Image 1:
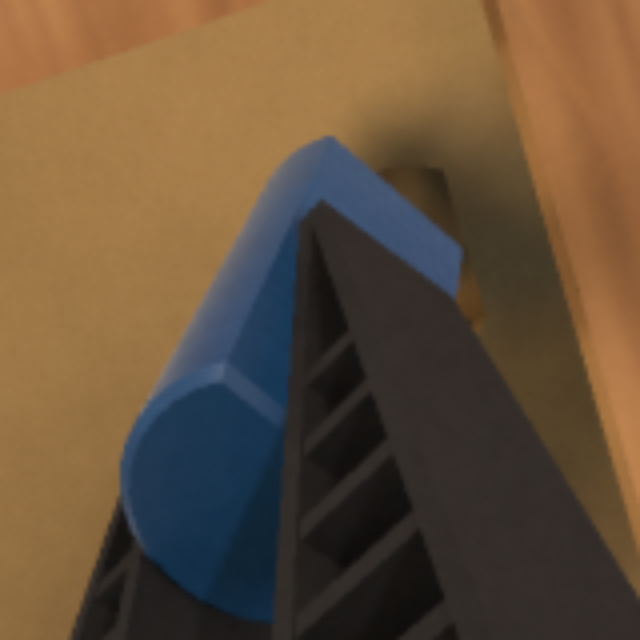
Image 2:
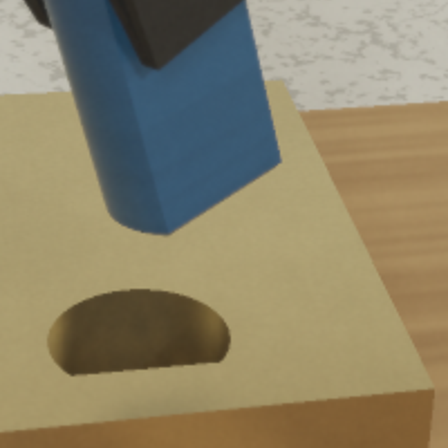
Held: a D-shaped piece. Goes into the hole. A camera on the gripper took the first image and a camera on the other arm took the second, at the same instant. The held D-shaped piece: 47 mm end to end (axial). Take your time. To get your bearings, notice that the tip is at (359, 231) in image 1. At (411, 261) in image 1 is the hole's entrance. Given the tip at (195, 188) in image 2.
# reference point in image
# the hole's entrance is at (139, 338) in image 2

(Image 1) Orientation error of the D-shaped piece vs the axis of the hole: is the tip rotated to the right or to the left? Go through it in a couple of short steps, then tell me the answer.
Tip at (359, 231)
30 mm back along its center line: (310, 379)
If it were straight, that would be at (276, 290)
The difference has a component of 30.6 px to the right
At about 13.61 px/mm, that's 30.6 / 13.61 = 2.2 mm
Its tail end leans asin(2.2 / 30) = 4° that way, so its tip points to the left
Answer: left

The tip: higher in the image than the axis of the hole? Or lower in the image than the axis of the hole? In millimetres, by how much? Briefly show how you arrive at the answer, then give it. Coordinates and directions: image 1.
Tip at (359, 231), hole at (411, 261)
Gap along the axis ≈ 18.4 mm
Pushed straight in, it lands at (394, 206)
Its miss has a component of 54.2 px toward the top of the picture
Scale that way ≈ 9.52 px/mm
Offset = 54.2 / 9.52 = 5.7 mm
Answer: higher, 5.7 mm

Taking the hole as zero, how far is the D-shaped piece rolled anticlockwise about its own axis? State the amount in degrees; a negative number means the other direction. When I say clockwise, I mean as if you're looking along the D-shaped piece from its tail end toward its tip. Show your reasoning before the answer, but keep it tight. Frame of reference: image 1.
Across its tip, its midline runs from (286, 169) to (430, 292)
Matched to the hole, that would run from (327, 143) to (390, 315)
So it's rolled about 30° anticlockwise
Answer: 30

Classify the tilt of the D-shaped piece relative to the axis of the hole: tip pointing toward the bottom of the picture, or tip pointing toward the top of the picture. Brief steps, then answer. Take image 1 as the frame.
Tip at (359, 231)
30 mm back along its center line: (310, 379)
If it were straight, that would be at (276, 290)
The difference has a component of 89.6 px toward the bottom of the picture
At about 13.68 px/mm, that's 89.6 / 13.68 = 6.5 mm
Its tail end leans asin(6.5 / 30) = 13° that way, so its tip points toward the top of the picture
Answer: up
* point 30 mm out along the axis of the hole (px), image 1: (354, 318)
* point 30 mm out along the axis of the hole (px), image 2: (138, 92)
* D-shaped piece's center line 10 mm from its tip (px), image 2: (174, 106)
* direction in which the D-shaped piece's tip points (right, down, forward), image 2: [0.17, 0.82, 0.55]
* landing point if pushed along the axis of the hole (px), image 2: (193, 333)

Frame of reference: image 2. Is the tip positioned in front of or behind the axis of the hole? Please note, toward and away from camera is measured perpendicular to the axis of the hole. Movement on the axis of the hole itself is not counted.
behind

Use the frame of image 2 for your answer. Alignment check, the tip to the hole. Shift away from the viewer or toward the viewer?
toward
